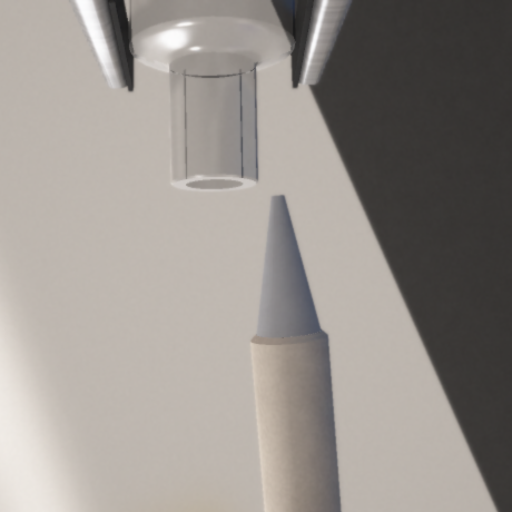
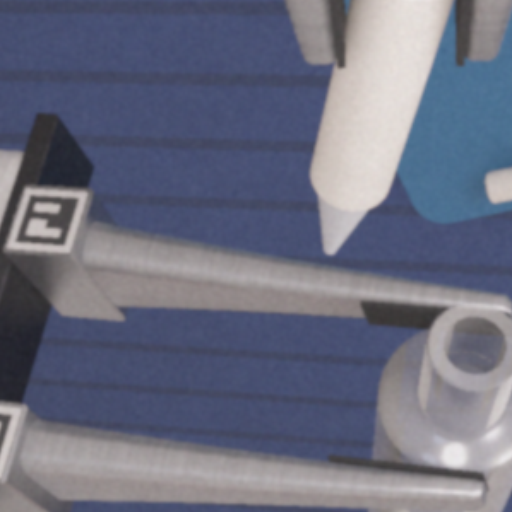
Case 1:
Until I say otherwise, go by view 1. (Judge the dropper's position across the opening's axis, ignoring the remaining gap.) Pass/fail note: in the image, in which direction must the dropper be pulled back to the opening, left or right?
Left
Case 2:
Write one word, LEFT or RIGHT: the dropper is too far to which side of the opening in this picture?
RIGHT
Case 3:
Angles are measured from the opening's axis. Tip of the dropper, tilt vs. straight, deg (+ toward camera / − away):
8°
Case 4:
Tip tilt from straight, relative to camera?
8° toward the camera.
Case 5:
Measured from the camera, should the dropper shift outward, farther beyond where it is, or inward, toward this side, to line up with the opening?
Outward
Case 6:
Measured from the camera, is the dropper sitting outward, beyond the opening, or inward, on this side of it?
Inward
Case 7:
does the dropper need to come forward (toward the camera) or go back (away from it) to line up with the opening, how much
back, 28.6 mm
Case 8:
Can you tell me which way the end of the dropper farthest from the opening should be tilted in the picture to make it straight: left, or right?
Left
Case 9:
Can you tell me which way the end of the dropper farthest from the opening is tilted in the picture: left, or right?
Right
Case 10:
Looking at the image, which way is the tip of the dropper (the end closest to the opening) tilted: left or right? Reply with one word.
left
